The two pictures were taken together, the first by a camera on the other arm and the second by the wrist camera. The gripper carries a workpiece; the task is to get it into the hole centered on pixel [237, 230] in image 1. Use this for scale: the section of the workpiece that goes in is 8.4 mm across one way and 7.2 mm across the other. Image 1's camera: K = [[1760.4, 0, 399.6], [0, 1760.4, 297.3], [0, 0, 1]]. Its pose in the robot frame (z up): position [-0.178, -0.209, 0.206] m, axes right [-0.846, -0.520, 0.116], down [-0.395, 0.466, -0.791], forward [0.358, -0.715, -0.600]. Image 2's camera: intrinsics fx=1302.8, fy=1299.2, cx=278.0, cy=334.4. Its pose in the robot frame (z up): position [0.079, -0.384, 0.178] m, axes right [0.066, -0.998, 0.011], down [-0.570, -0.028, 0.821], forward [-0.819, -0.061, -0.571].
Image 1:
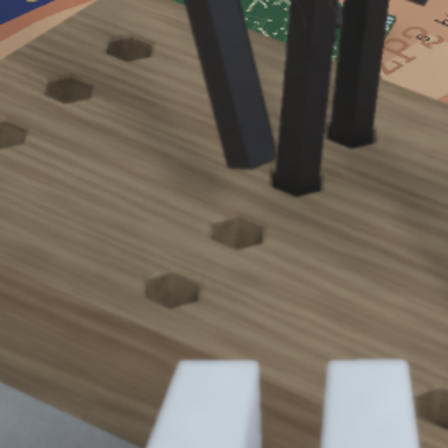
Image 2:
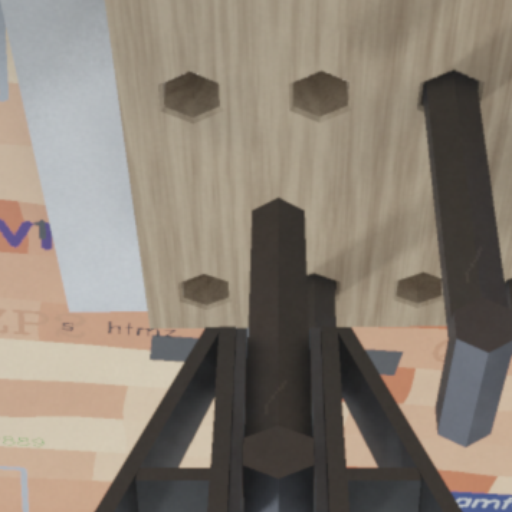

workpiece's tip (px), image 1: [252, 160]
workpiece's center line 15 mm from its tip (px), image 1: [229, 66]
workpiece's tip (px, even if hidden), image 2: [278, 221]
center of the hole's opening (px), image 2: [320, 97]
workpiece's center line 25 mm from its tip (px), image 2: [278, 327]
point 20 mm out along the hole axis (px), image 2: [325, 204]
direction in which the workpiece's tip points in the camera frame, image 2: [0.00, -0.58, 0.81]
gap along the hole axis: 18.7 mm
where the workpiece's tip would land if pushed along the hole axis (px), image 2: [276, 122]
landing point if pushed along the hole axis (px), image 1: [244, 261]

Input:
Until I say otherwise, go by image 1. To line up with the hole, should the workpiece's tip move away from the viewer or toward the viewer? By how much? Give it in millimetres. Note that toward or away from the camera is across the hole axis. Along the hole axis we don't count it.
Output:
8.0 mm away

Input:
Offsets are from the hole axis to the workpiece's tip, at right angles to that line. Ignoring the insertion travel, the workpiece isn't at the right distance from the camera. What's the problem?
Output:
It's too close to the camera.

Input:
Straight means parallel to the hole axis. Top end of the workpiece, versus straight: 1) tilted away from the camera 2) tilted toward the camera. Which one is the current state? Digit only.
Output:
1

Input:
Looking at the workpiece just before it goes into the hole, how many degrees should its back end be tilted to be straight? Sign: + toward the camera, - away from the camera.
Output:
+9°

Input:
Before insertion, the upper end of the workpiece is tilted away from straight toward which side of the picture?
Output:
Left

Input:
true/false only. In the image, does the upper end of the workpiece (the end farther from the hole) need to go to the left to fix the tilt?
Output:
false

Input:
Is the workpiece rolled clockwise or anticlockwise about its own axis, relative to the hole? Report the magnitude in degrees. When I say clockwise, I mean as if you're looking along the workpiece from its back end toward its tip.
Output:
0 deg

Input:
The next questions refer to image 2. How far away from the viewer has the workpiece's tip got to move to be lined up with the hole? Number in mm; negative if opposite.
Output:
-4.9

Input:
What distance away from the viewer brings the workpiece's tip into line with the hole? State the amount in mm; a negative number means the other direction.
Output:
-4.9
